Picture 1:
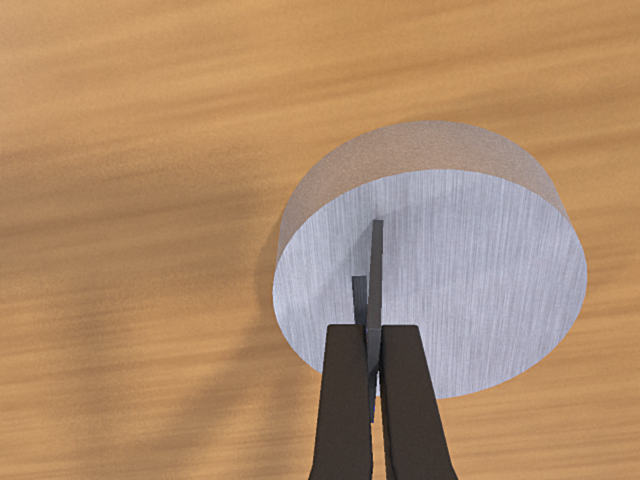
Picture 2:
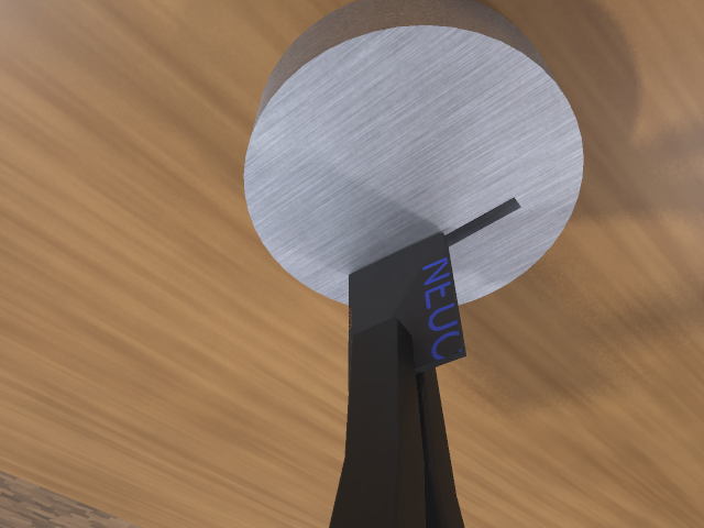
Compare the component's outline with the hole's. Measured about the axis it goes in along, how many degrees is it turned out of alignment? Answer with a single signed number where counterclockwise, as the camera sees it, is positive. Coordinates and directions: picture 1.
-5 degrees
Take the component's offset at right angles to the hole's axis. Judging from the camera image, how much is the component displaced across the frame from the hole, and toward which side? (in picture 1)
4 mm toward the right
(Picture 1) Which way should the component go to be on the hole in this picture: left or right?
left
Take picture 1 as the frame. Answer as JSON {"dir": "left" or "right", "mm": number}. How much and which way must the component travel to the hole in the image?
{"dir": "left", "mm": 4}
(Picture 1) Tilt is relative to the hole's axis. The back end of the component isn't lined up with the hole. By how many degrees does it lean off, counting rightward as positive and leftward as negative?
-3°
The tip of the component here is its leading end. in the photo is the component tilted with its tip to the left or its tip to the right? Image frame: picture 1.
right
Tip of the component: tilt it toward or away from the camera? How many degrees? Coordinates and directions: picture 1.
Toward, 2°
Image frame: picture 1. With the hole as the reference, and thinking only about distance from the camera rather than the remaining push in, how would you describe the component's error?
Closer to the camera than the target
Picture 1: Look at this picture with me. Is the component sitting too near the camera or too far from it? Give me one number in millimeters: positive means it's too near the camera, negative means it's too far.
+16 mm
